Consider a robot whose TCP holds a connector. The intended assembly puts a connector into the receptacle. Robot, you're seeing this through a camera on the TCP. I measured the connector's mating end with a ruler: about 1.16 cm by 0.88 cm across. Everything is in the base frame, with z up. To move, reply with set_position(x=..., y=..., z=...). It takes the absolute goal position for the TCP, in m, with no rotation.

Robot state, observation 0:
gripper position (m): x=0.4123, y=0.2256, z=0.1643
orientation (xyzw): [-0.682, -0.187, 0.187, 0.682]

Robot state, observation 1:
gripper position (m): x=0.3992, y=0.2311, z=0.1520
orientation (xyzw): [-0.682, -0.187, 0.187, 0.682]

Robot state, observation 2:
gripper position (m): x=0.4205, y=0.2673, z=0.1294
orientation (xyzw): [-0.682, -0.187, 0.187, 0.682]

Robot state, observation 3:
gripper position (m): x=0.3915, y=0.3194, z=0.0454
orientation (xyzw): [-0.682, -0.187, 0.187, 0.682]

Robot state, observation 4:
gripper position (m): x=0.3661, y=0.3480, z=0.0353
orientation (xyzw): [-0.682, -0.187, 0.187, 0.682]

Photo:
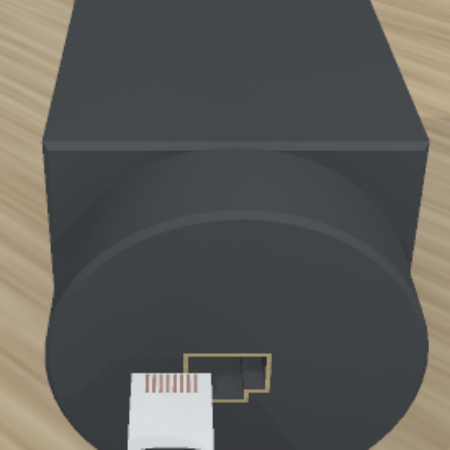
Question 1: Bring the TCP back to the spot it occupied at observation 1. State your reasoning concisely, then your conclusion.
Now at x=0.3661, y=0.3480, z=0.0353
Move by x=0.0331, y=-0.1169, z=0.1167
x: 0.3661 + 0.0331 = 0.3992
y: 0.3480 - 0.1169 = 0.2311
z: 0.0353 + 0.1167 = 0.1520
So: set_position(x=0.3992, y=0.2311, z=0.1520)
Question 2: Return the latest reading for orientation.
[-0.682, -0.187, 0.187, 0.682]
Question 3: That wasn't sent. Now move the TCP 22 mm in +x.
set_position(x=0.3881, y=0.3480, z=0.0353)
